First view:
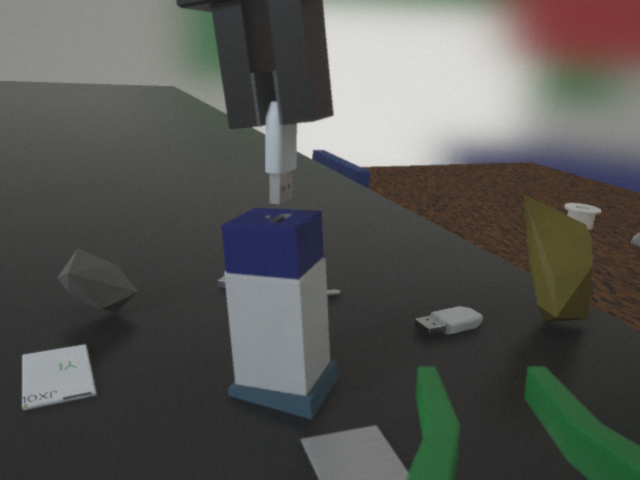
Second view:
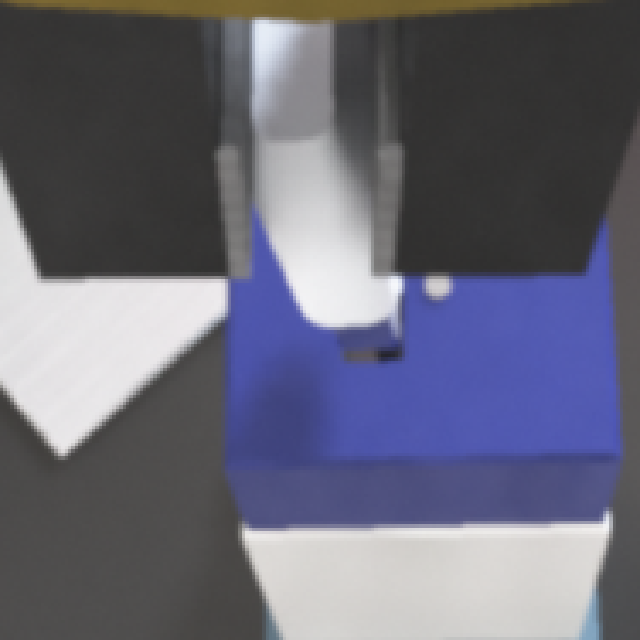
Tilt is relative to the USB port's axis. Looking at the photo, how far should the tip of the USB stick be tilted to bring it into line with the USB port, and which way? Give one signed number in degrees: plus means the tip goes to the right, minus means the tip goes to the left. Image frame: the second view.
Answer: -5°

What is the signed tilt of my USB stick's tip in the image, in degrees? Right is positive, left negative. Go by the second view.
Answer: 5°

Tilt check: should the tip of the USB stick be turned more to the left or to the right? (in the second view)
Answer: left

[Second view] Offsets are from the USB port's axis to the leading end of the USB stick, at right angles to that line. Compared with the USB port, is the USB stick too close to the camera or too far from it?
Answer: Too close
